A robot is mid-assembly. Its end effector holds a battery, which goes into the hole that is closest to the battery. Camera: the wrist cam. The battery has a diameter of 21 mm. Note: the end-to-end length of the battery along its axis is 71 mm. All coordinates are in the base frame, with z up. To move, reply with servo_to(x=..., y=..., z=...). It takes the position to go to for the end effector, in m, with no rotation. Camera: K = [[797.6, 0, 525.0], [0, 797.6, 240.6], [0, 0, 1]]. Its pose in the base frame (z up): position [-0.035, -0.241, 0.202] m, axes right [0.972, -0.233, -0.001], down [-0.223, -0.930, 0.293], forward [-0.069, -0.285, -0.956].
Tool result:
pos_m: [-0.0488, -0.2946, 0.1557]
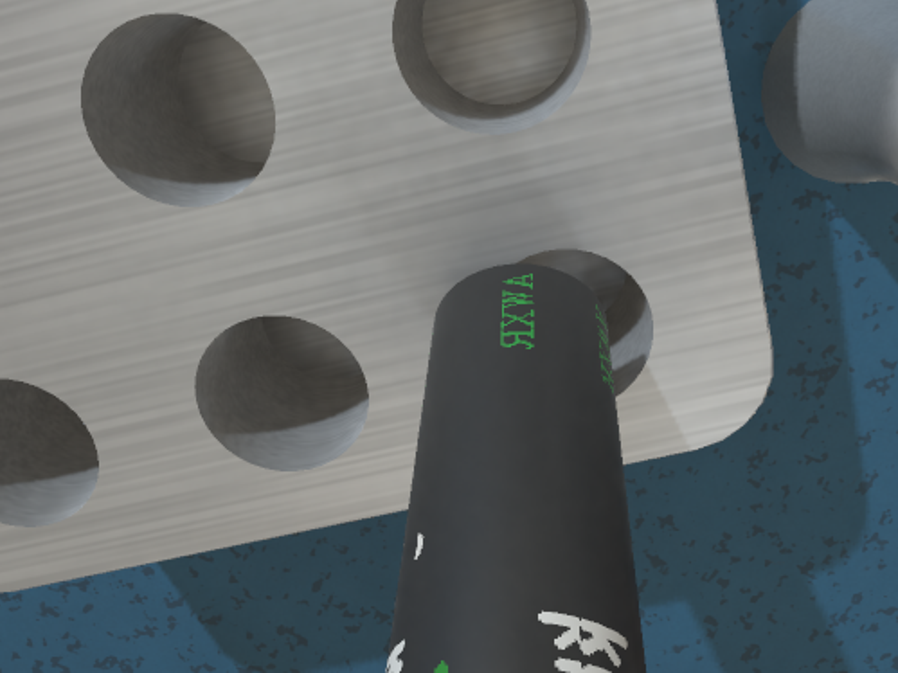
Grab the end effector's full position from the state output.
[-0.0488, -0.2946, 0.1557]
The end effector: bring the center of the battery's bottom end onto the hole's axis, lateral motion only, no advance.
servo_to(x=-0.0440, y=-0.2984, z=0.1557)
